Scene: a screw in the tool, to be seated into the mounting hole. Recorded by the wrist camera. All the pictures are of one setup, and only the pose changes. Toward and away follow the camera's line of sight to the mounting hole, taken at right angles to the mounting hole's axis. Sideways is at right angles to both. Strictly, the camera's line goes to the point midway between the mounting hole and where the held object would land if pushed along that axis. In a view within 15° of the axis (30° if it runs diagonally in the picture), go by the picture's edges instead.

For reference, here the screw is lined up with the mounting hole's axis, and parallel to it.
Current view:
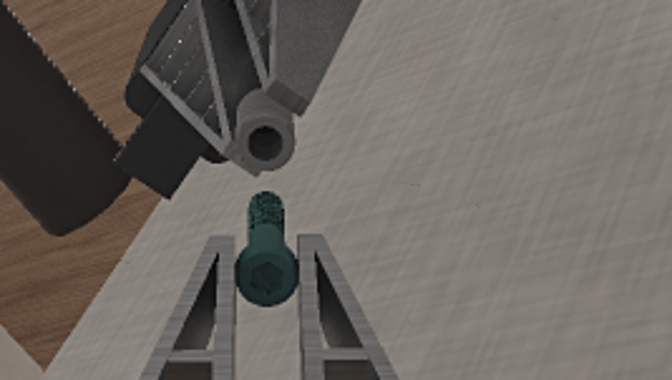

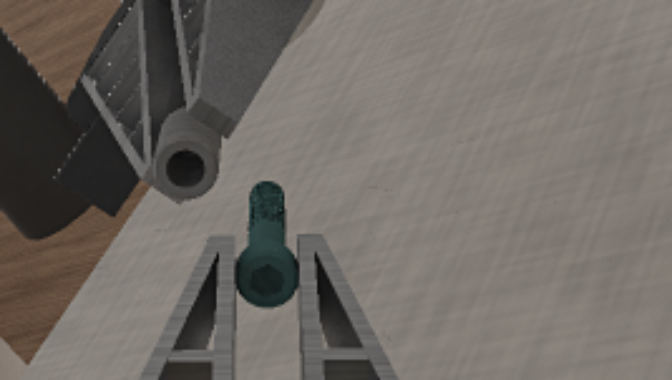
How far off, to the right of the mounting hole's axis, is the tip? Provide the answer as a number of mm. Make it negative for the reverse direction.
9.6

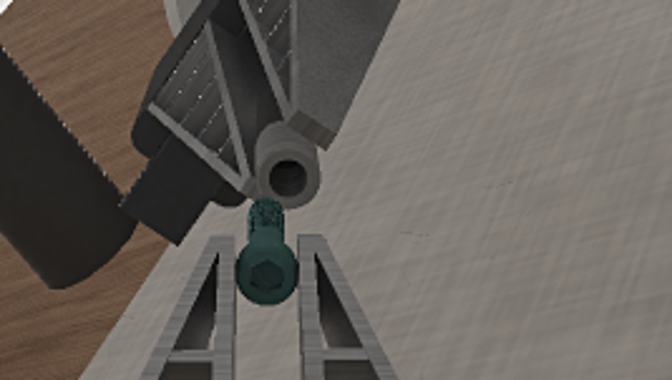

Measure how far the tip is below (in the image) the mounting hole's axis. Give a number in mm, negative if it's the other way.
1.3

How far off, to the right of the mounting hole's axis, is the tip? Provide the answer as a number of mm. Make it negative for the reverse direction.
-2.7

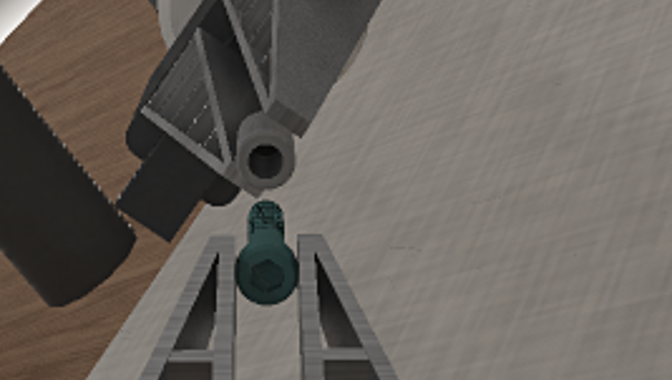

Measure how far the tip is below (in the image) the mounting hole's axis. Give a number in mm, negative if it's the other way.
0.1

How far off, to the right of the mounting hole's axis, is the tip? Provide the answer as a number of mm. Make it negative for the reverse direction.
0.0

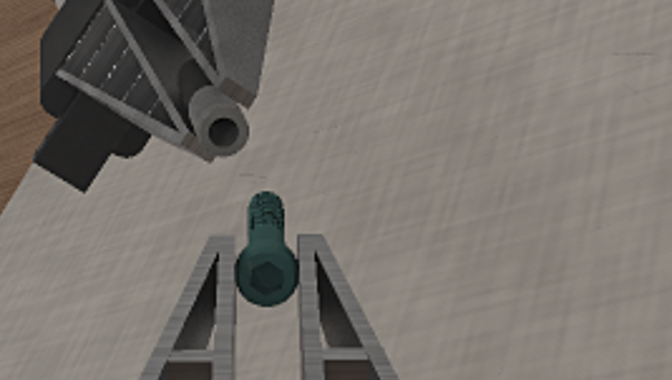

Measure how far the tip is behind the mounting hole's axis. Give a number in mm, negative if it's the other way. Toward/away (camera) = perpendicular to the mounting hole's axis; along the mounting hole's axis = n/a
-6.5

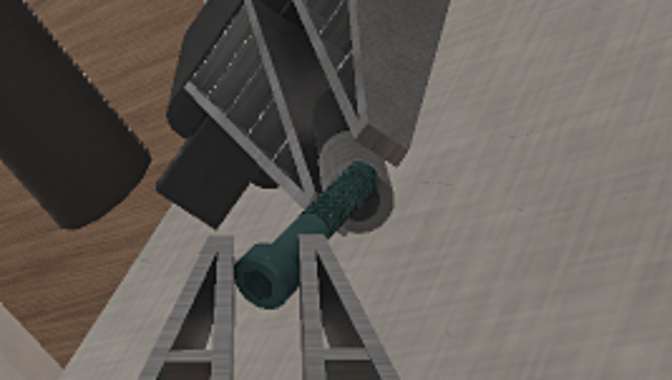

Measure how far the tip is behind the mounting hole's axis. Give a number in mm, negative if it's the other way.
-3.1

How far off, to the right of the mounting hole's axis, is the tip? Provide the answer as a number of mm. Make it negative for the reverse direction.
1.1
